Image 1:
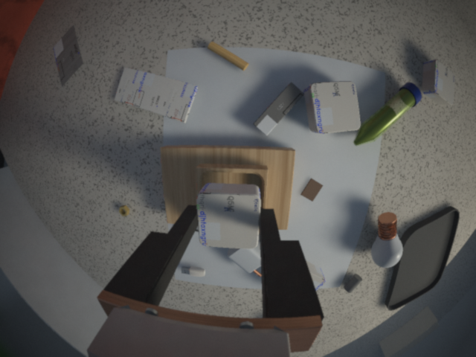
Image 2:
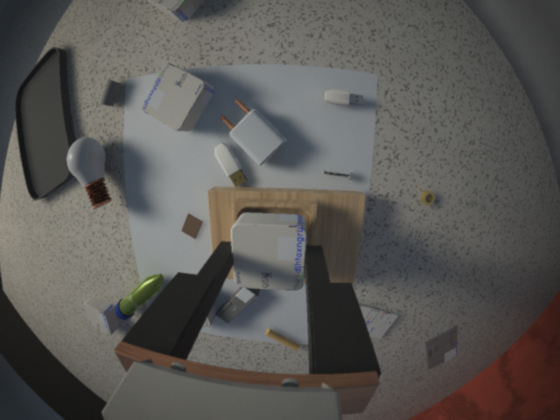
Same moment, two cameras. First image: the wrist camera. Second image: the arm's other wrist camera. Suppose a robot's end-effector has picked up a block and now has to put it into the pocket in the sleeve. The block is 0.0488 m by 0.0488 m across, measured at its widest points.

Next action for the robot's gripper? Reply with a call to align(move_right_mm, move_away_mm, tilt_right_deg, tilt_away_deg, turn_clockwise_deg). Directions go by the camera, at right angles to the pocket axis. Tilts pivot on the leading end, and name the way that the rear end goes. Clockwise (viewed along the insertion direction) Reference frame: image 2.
align(1.4, 3.0, 0, 0, 0)
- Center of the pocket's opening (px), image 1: (231, 202)
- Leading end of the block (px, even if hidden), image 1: (231, 209)
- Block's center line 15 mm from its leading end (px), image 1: (229, 217)
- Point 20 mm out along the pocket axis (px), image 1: (228, 211)
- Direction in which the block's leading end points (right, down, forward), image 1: [0.07, -0.27, 0.96]
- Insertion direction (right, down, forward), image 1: [0.07, -0.27, 0.96]
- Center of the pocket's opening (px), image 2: (274, 243)
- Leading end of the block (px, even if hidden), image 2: (271, 244)
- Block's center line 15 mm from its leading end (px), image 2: (269, 253)
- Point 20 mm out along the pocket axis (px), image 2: (271, 254)
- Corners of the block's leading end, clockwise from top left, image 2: (240, 213), (304, 215), (301, 272), (242, 269)
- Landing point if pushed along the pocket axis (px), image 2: (273, 239)
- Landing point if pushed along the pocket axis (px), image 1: (232, 205)
